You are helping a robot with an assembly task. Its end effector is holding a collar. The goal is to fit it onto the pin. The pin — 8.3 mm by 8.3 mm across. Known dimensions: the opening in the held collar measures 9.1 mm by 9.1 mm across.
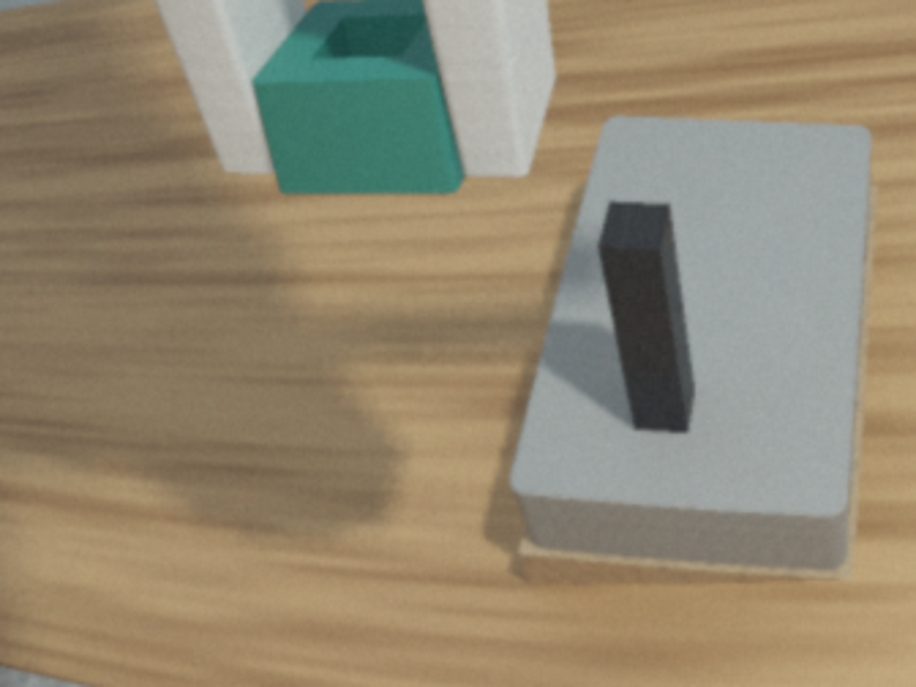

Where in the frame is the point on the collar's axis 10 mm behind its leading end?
(374, 53)
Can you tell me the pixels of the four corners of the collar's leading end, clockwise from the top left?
(338, 104), (503, 100), (458, 195), (277, 196)
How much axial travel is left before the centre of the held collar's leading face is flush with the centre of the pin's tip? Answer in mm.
41 mm
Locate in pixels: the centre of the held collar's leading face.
(393, 146)
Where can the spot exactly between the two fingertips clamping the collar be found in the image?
(391, 130)
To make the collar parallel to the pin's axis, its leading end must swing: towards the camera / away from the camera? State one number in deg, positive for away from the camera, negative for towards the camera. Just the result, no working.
13
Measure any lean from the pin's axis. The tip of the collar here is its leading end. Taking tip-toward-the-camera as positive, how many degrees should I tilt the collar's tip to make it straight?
-13 degrees
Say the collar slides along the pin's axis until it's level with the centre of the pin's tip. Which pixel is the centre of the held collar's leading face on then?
(475, 402)
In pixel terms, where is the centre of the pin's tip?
(634, 224)
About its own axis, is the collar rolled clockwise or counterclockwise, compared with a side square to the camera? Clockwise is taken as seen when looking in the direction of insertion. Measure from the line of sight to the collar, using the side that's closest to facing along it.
Clockwise
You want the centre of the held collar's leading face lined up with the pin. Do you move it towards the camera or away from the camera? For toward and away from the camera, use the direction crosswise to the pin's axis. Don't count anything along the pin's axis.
Away
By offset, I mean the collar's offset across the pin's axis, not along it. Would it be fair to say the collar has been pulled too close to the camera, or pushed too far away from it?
pulled
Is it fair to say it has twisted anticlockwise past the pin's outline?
Yes
